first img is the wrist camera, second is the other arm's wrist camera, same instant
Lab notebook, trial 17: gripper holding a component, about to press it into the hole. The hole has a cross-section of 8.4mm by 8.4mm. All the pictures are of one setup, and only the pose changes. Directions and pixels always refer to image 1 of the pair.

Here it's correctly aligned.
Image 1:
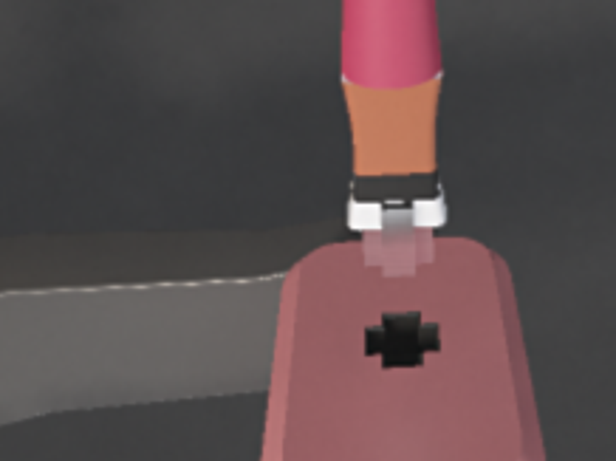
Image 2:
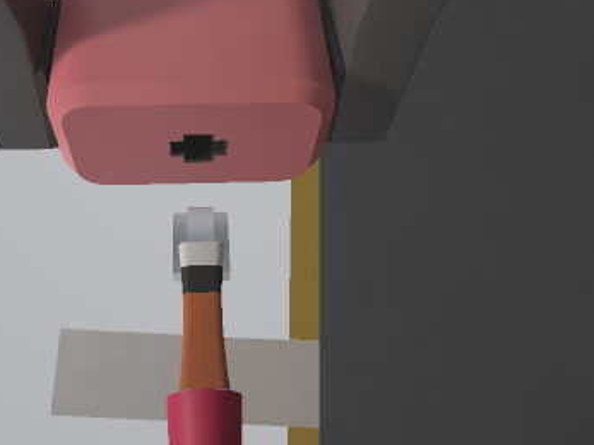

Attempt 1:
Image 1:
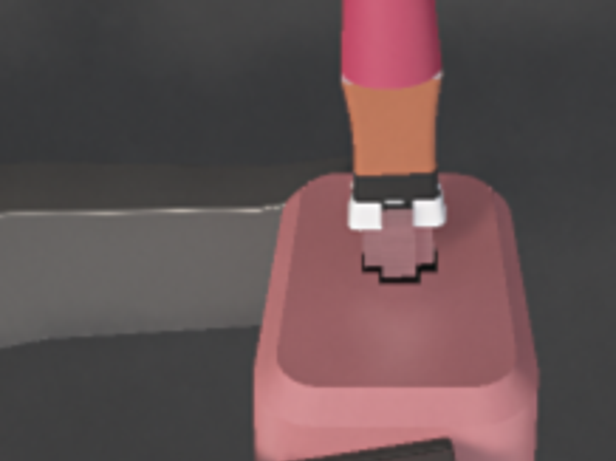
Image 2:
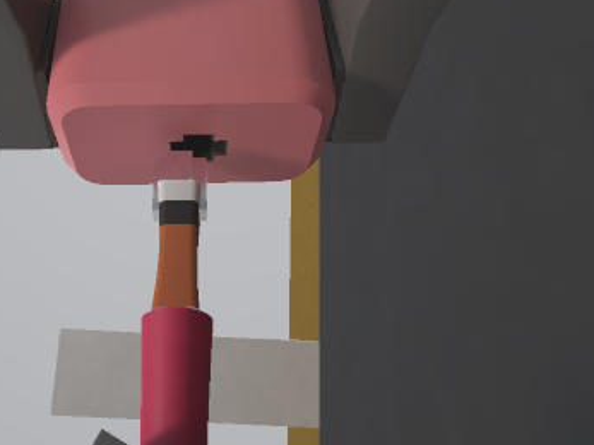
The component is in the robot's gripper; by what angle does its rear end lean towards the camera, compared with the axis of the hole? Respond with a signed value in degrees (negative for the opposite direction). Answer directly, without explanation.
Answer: +2
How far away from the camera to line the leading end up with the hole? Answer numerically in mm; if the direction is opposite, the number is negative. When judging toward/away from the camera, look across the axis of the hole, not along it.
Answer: +2.8
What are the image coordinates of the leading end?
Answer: (398, 254)
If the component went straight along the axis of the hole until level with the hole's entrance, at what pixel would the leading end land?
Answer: (398, 274)
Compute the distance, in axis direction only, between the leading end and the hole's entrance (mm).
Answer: 2.7

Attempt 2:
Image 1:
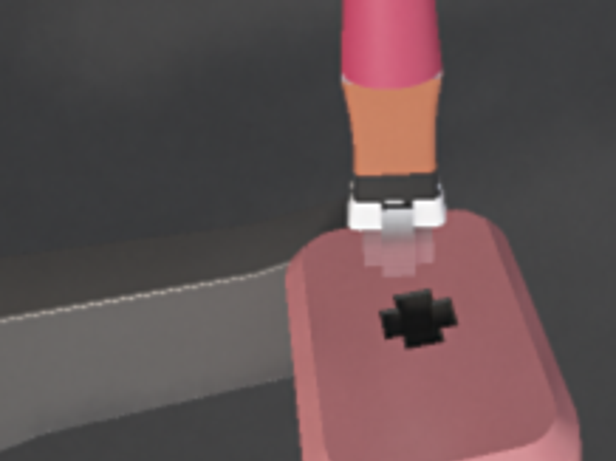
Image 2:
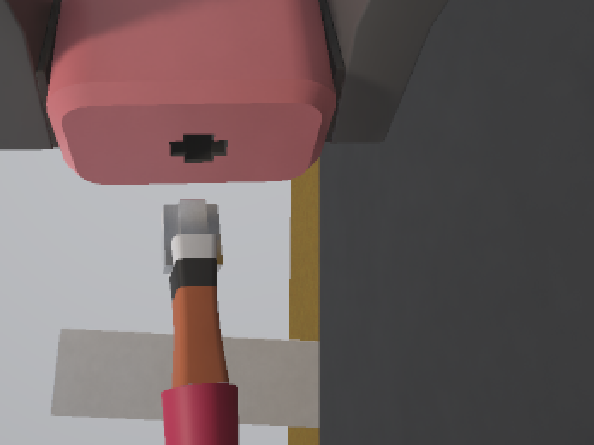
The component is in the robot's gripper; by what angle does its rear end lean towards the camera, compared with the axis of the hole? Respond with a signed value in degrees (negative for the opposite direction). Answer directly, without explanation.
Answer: -3
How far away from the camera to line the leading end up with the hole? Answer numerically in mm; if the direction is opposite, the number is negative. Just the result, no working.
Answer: +1.9
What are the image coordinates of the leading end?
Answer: (398, 254)
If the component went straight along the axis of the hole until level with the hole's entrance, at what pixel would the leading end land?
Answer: (405, 331)
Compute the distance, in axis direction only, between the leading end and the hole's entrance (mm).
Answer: 11.1

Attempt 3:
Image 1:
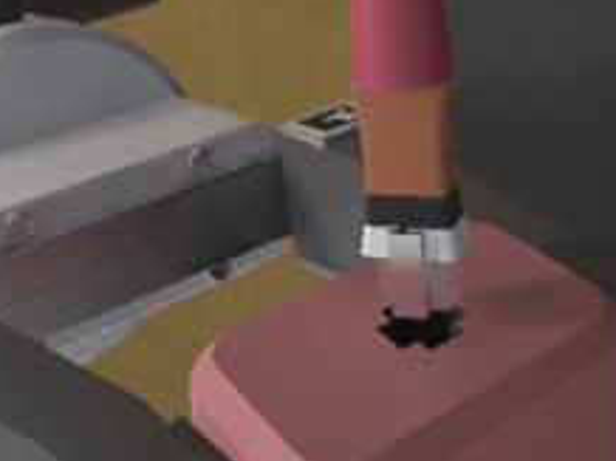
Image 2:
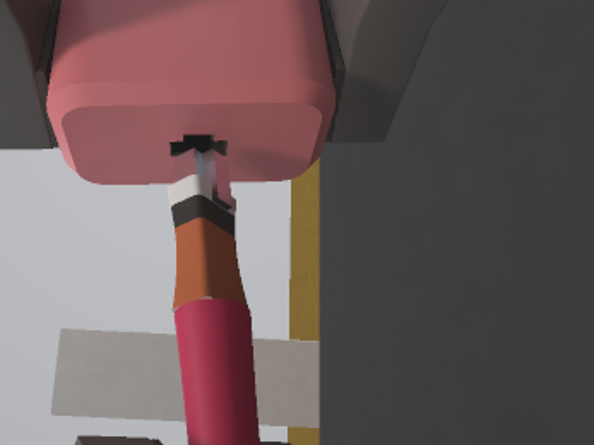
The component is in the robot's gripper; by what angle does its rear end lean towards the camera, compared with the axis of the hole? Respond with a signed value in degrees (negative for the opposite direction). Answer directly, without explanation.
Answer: -7
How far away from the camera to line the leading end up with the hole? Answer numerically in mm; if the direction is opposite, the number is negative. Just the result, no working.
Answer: 0.0
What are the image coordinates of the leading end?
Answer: (421, 299)
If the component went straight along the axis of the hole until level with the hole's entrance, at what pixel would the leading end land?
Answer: (422, 321)
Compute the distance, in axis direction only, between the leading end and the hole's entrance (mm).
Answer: 2.6

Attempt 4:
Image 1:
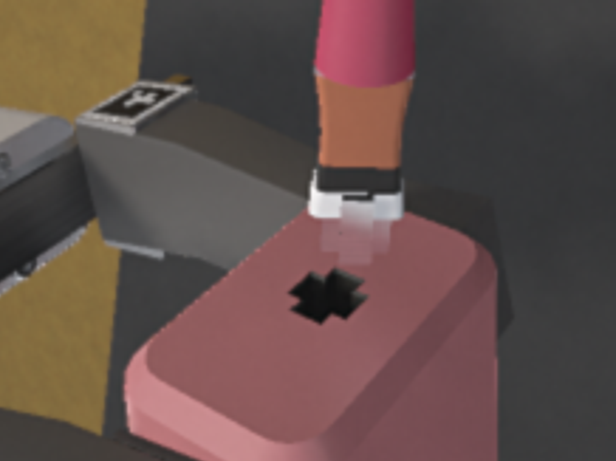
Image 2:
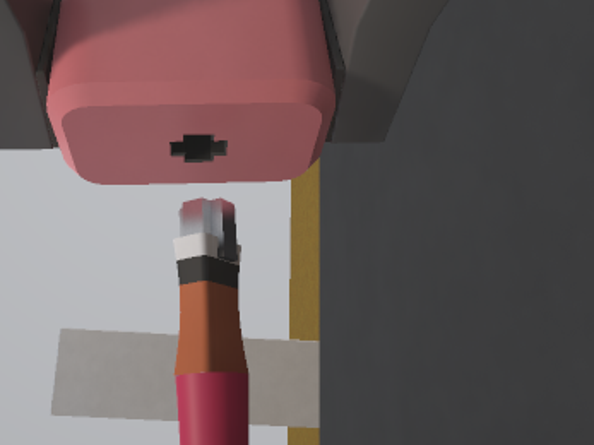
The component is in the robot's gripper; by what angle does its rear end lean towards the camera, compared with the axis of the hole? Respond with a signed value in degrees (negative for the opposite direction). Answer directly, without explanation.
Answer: +4
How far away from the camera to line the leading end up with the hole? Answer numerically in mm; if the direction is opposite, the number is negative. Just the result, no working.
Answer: +1.5
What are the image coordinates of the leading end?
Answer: (354, 242)
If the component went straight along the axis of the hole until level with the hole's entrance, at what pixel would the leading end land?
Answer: (357, 300)
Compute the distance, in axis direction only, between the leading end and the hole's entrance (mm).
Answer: 8.2
